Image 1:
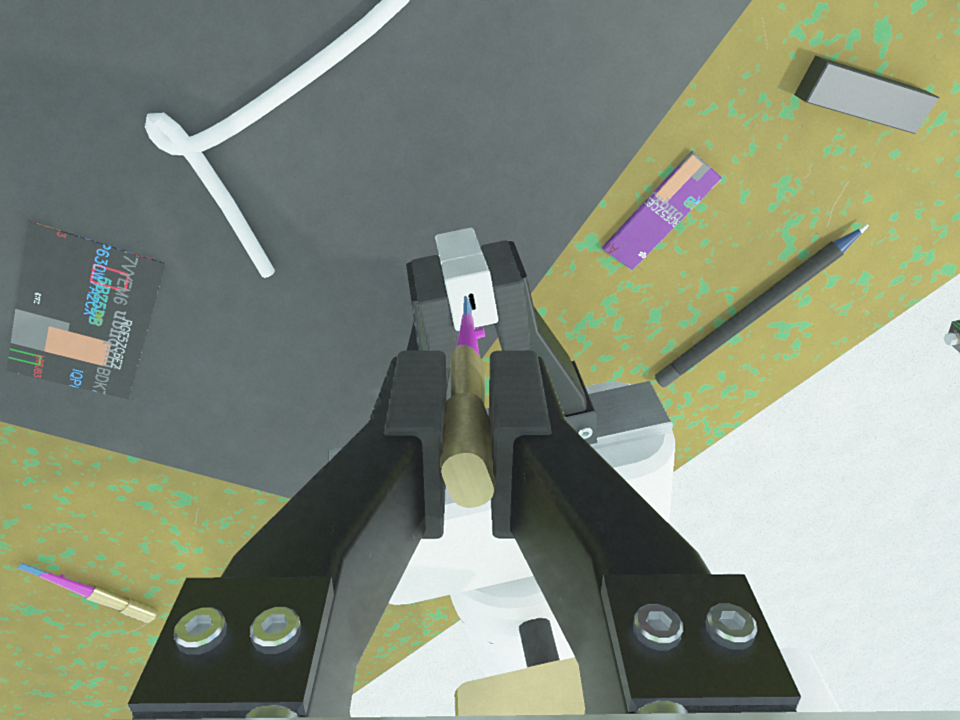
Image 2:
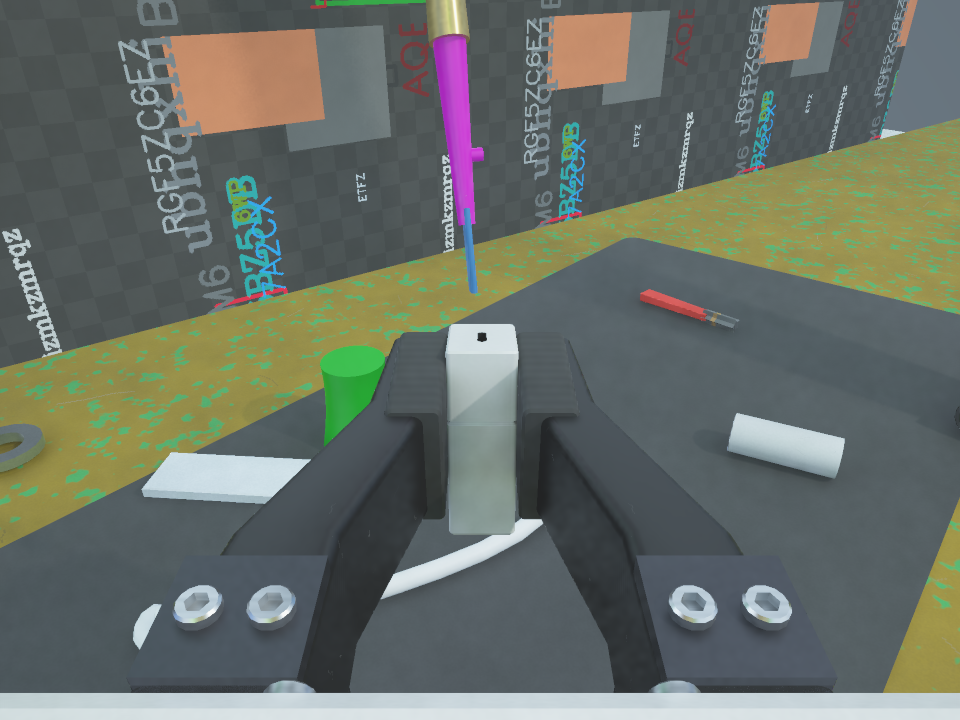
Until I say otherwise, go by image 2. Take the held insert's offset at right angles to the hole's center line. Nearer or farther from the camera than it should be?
farther
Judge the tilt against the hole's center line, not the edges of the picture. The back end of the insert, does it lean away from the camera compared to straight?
Yes
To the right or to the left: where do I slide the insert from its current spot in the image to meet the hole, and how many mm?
To the right, 1.6 mm
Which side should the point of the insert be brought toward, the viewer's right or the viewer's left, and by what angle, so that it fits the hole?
The viewer's left, 5°
